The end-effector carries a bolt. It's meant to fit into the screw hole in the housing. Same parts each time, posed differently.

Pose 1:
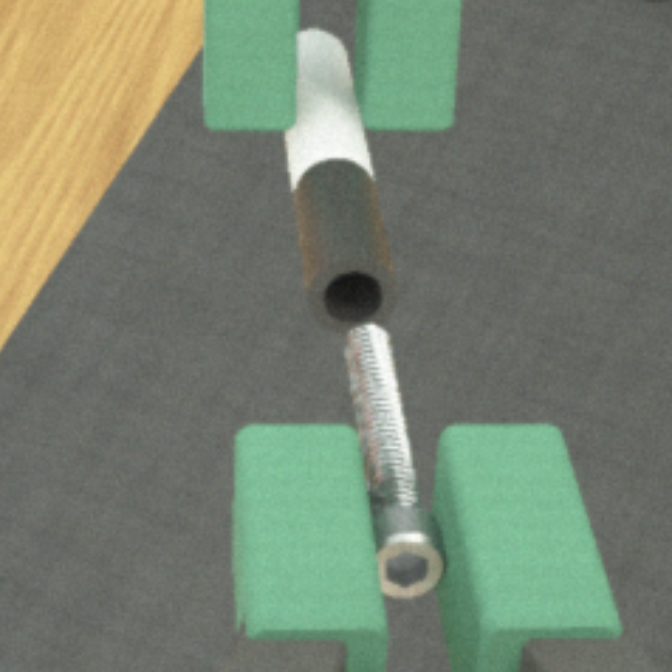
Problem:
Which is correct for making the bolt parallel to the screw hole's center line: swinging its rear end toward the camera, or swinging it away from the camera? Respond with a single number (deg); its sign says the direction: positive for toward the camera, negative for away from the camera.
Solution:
0
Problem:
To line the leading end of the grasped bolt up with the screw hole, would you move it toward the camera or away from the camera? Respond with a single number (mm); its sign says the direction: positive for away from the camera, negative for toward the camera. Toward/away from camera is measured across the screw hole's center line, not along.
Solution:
0.2

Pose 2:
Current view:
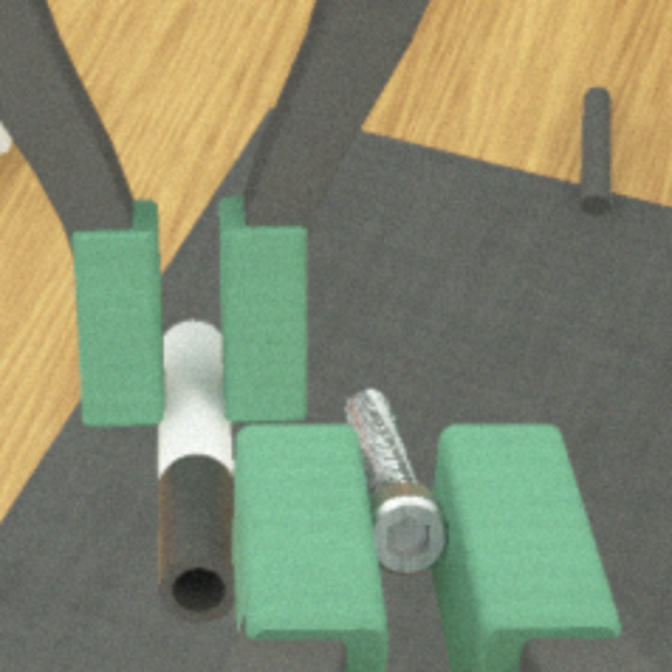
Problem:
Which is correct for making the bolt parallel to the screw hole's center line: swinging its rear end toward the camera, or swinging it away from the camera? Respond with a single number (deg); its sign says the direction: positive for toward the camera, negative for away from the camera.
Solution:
-12
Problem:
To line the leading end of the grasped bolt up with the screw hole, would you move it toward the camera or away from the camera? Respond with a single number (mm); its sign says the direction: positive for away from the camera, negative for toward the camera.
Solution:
25.8

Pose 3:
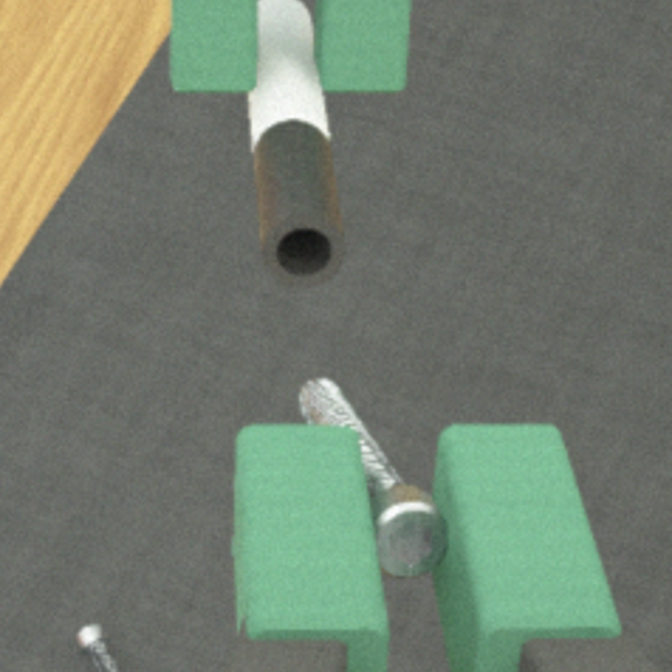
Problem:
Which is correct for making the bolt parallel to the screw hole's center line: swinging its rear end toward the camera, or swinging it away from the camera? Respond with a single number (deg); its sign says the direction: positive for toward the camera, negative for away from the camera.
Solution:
-15
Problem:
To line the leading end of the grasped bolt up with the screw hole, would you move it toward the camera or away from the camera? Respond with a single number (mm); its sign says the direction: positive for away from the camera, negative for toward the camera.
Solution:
-1.8

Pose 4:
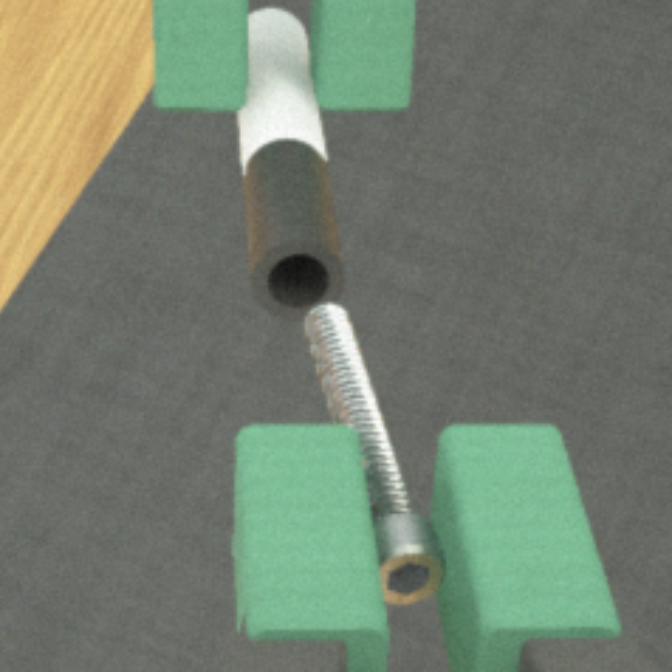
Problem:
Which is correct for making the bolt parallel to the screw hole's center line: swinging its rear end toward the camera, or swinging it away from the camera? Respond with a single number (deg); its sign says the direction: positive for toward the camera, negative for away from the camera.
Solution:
7
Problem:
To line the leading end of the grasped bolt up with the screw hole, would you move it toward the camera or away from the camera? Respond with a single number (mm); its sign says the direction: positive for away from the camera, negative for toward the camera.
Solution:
-1.7

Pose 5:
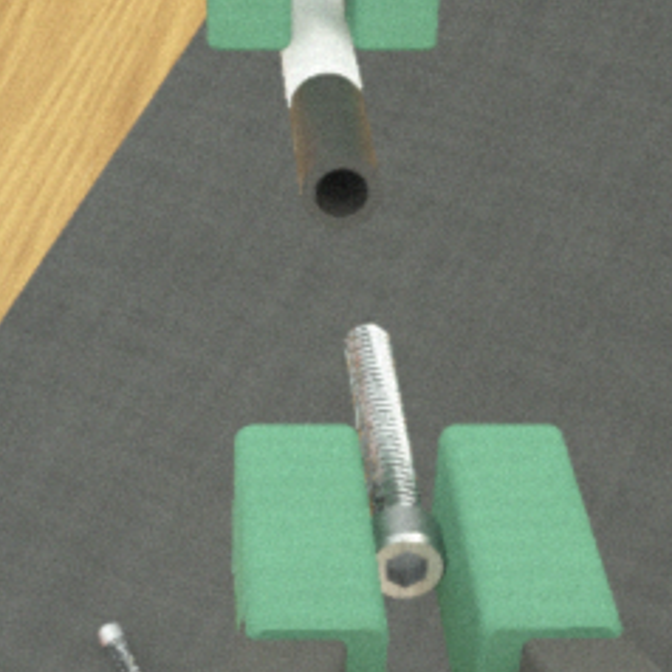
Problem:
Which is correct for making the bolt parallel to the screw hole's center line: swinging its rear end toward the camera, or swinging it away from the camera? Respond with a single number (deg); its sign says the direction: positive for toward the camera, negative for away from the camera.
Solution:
0
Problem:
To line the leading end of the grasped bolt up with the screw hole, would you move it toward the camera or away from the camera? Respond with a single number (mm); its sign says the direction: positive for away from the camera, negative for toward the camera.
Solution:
0.0

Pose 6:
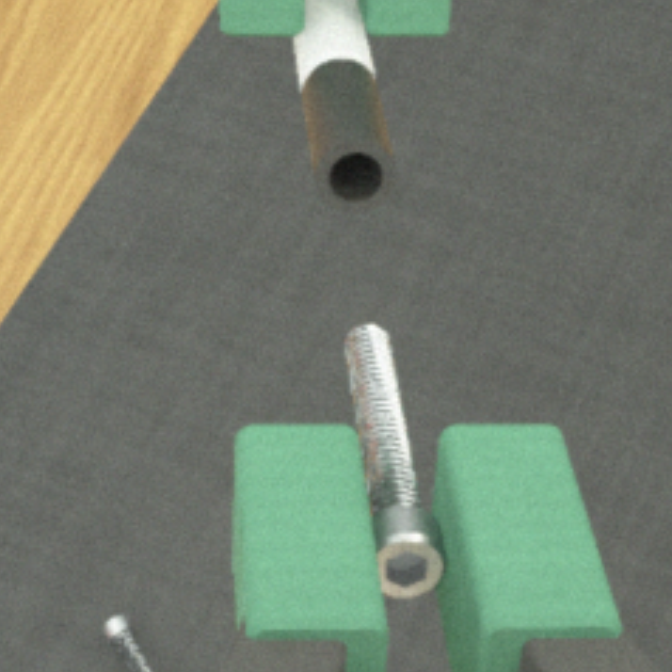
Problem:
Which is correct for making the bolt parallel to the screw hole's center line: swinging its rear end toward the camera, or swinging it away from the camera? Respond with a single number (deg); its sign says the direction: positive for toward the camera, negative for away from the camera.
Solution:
0
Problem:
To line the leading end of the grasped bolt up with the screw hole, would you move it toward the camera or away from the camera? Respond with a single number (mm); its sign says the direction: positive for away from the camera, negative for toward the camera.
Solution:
-1.0

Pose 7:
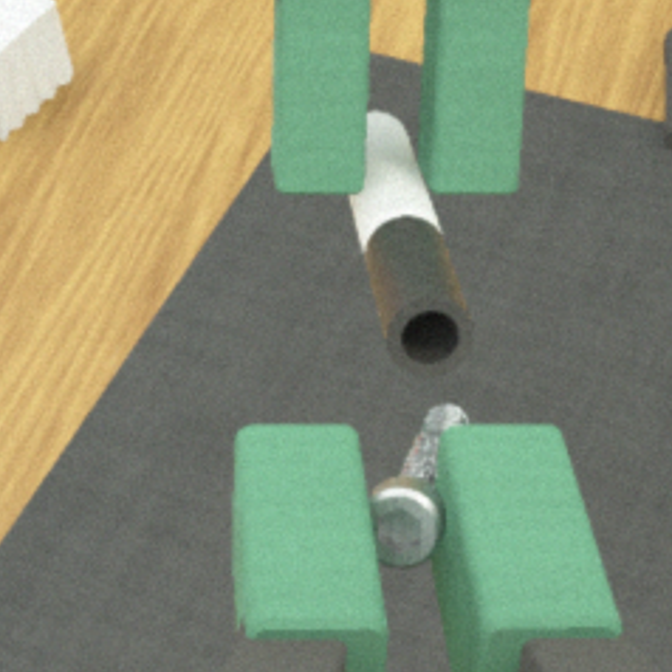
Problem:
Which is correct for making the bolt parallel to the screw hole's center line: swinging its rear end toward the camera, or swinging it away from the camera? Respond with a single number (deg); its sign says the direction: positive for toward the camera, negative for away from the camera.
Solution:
-17
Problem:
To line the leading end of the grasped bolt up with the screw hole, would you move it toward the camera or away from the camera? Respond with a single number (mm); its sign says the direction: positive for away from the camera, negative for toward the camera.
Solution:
-3.8

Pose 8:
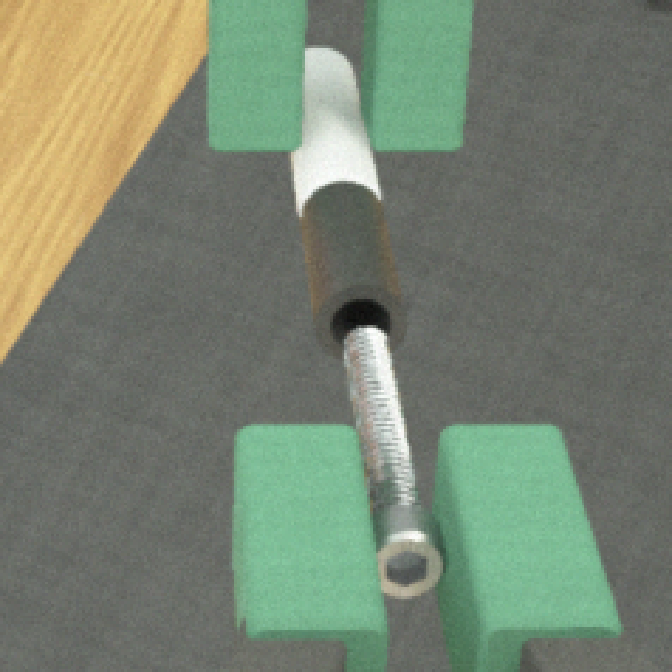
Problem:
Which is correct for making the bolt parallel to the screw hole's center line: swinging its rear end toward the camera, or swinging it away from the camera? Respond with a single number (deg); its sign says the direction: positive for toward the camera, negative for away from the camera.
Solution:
0
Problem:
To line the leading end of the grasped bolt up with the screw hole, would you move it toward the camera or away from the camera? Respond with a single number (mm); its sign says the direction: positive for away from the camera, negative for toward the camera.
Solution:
0.1
